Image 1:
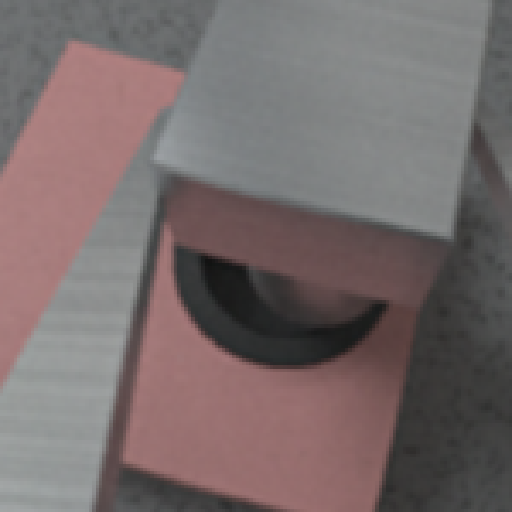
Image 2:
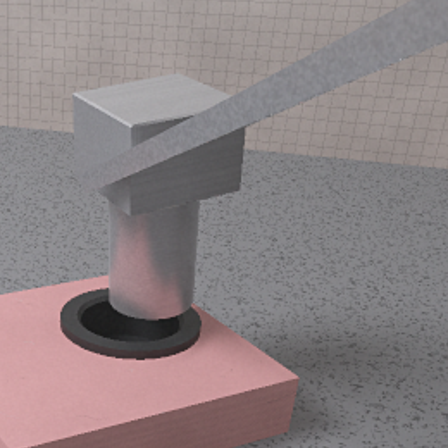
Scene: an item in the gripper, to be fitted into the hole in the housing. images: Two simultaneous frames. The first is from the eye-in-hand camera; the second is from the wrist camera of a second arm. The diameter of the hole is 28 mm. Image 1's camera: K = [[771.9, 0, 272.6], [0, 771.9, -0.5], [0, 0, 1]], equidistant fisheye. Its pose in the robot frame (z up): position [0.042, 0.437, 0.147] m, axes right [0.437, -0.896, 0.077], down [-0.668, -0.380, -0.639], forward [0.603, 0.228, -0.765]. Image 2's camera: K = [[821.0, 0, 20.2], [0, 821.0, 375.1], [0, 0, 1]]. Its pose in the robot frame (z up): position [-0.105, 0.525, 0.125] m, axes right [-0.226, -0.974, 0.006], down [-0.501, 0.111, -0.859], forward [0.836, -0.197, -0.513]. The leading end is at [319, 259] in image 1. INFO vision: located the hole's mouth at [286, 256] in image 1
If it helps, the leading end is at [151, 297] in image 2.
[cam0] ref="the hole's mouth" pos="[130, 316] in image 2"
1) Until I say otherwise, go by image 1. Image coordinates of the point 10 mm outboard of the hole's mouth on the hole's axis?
[292, 234]
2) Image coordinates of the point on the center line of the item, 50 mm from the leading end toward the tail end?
[333, 105]
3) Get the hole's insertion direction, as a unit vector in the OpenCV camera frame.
[-0.08, 0.64, 0.76]
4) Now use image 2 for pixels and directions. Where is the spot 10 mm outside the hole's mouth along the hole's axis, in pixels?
[132, 284]
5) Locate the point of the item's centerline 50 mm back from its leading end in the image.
[156, 121]
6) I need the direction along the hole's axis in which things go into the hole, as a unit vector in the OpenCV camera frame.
[-0.01, 0.86, 0.51]
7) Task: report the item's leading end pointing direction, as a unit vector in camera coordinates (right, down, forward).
[0.06, 0.82, 0.57]
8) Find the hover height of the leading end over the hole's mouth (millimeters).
5.4 mm
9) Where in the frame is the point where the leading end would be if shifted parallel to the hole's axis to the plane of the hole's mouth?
[149, 315]
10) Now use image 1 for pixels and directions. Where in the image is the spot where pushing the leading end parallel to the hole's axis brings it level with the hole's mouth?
[315, 270]
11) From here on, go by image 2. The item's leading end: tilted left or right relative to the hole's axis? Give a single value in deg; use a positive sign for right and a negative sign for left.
3
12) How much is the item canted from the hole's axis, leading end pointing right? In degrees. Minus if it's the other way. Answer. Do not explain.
3
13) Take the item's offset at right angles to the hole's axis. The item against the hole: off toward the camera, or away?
away
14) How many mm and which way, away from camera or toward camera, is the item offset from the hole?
2.1 mm away from the camera.
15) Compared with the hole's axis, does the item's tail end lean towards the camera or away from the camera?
towards
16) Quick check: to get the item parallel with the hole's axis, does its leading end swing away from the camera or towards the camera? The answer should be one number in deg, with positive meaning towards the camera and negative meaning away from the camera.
5
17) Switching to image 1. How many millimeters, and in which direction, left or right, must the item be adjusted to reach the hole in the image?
5.6 mm, left
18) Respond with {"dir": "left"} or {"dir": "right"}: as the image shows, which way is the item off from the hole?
{"dir": "right"}
